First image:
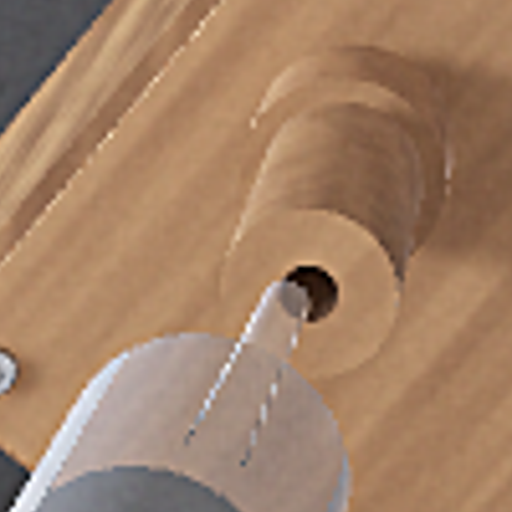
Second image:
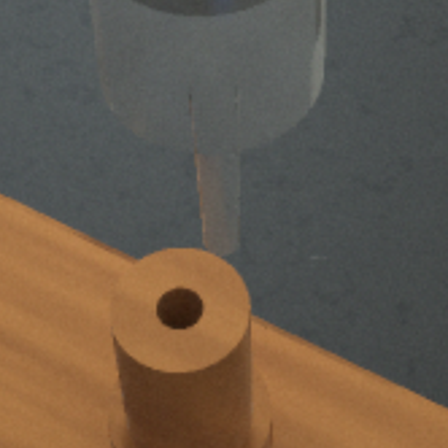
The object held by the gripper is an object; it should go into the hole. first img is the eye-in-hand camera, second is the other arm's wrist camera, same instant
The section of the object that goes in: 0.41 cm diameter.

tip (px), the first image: (287, 301)
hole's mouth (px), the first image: (309, 293)
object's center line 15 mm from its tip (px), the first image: (240, 400)
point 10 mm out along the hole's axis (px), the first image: (291, 354)
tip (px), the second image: (221, 241)
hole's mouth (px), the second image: (179, 308)
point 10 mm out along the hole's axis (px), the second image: (174, 254)
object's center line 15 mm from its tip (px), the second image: (216, 138)
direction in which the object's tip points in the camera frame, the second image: [0.03, 0.68, 0.73]
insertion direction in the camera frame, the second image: [0.02, 0.63, 0.78]
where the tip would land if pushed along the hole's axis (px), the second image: (224, 300)
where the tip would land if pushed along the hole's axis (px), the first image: (307, 238)
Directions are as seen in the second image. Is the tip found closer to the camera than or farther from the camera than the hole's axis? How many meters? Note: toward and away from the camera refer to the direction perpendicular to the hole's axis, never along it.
0.001 m farther
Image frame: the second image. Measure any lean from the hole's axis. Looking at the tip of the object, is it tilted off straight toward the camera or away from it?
Toward
